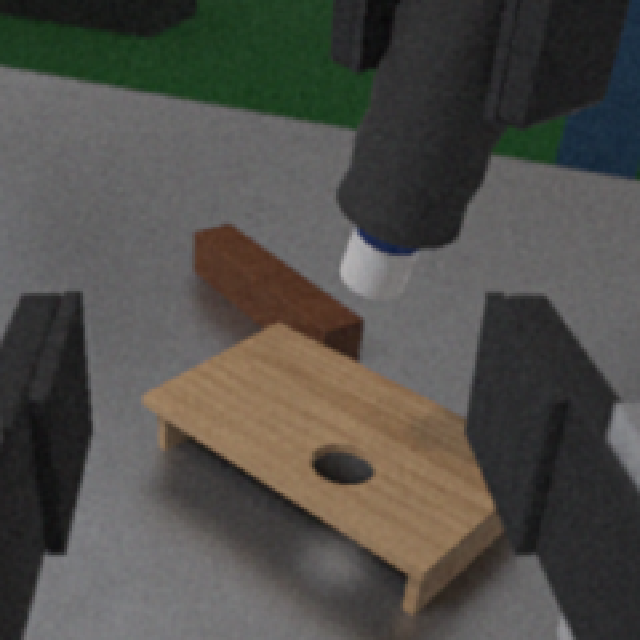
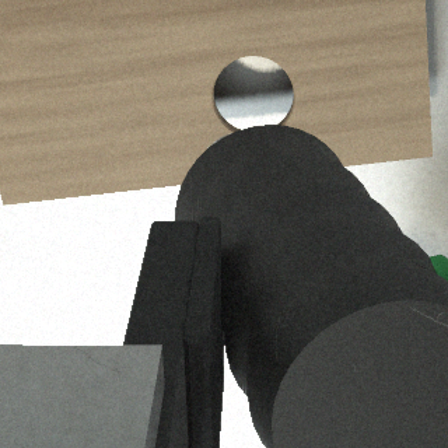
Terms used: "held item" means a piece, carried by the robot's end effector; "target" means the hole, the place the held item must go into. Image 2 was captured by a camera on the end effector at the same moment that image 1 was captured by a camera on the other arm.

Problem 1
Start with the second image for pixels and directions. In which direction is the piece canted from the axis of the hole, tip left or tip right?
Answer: Left
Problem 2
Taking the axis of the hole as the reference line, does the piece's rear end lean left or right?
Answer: Right
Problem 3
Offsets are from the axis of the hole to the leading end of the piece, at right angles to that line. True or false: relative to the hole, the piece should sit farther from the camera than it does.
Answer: True
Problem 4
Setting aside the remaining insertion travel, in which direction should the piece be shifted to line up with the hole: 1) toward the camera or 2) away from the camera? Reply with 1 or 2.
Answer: 2
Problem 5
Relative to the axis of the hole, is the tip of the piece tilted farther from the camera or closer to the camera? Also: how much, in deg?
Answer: Farther, 2.7°
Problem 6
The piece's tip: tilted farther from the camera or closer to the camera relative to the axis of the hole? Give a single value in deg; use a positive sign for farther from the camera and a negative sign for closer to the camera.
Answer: 2.7
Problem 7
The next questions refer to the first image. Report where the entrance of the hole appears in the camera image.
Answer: (344, 463)
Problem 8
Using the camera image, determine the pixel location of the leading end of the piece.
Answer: (371, 279)
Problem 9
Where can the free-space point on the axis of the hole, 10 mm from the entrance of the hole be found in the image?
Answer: (348, 430)
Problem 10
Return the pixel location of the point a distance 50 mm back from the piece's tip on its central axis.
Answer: (458, 57)
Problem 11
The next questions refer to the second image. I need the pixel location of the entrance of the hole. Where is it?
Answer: (253, 97)
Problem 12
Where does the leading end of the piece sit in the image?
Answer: (239, 174)
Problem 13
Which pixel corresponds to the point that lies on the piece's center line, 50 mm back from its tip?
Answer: (326, 310)
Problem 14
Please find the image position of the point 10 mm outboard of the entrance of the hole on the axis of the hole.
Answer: (252, 112)
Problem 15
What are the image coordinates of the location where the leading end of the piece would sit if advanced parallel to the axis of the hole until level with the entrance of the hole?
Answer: (246, 85)
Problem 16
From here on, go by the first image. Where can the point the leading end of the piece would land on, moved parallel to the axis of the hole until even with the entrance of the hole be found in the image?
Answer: (346, 456)
